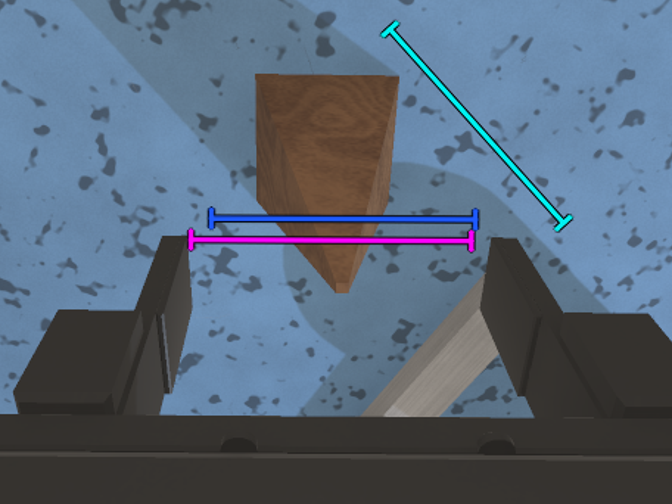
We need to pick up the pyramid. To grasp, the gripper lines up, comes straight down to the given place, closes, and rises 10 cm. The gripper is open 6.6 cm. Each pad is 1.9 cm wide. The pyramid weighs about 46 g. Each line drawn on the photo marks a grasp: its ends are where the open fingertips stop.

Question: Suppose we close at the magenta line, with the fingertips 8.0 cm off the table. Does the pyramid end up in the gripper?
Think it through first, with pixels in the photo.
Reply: Open fingertips: [190, 239] and [471, 241]
Way in: clear.
The fingers overlap it by 0.8 cm from their tips.
Width at the pads: 0.6 cm
Once gripped, the pads press on it about 15° from head-on.
Weight: about 46 g
Center of mass: [328, 168], 0.1 cm horizontally from the middle of where it's gripped
The pads can hold that.
Answer: Yes.
